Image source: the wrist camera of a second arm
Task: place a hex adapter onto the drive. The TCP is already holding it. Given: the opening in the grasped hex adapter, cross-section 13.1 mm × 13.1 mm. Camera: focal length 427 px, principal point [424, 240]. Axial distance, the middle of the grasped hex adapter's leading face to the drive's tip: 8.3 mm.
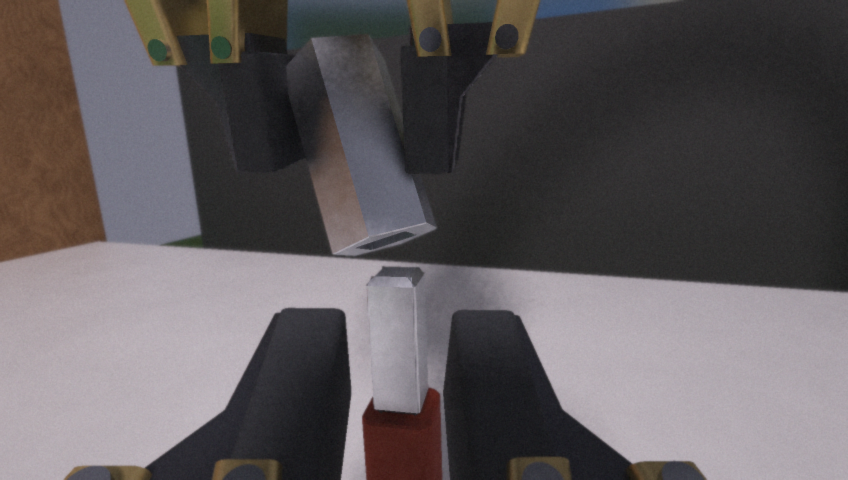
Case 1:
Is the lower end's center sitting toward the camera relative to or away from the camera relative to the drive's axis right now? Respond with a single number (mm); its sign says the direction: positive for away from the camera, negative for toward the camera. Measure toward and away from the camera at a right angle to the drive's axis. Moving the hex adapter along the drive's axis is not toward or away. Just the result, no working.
-0.8

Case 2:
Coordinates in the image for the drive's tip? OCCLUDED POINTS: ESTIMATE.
[396, 271]

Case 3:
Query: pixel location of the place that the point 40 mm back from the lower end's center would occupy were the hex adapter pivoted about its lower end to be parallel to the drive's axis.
[378, 71]

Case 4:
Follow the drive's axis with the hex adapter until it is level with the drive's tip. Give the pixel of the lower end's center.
[388, 272]

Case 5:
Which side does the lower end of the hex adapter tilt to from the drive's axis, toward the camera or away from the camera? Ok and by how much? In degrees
toward, 21°

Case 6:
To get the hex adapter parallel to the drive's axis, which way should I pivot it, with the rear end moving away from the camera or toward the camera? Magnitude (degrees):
toward, 21°

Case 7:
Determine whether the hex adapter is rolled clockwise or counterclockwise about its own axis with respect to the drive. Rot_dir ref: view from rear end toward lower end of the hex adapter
counterclockwise

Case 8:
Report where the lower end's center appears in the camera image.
[387, 241]

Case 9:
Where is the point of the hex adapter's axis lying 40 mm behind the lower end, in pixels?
[344, 95]

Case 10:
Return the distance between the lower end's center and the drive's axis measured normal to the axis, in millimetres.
2.0 mm
